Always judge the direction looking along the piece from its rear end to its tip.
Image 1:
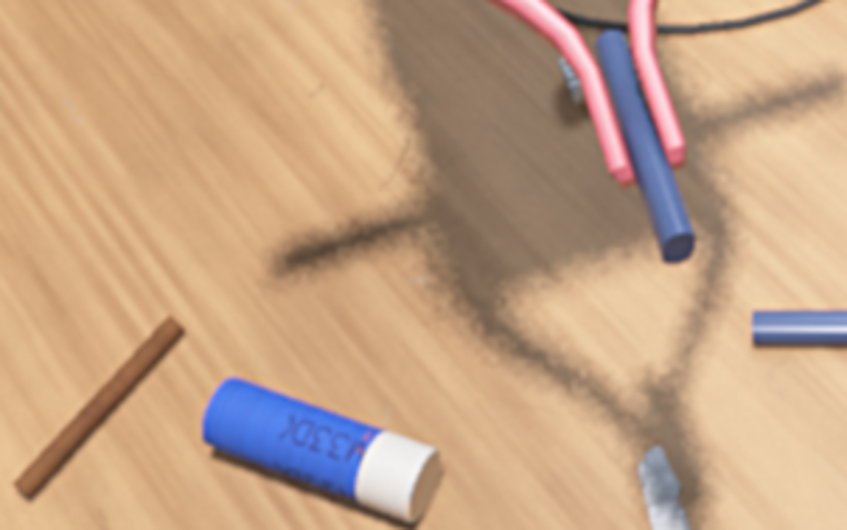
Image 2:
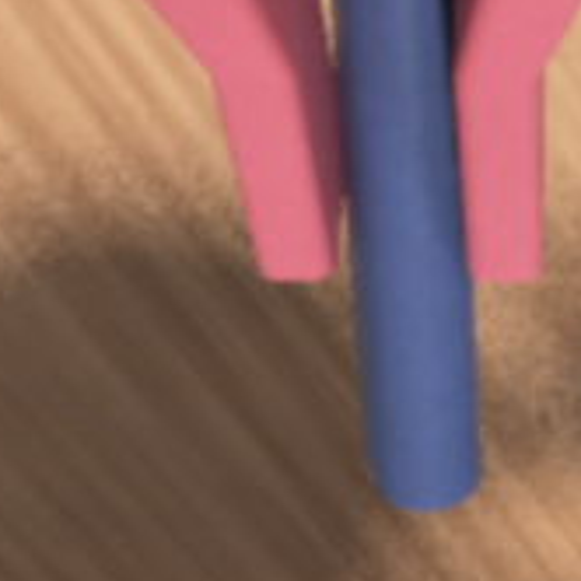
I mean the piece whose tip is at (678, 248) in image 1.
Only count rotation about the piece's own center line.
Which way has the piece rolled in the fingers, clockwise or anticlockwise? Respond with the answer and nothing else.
anticlockwise
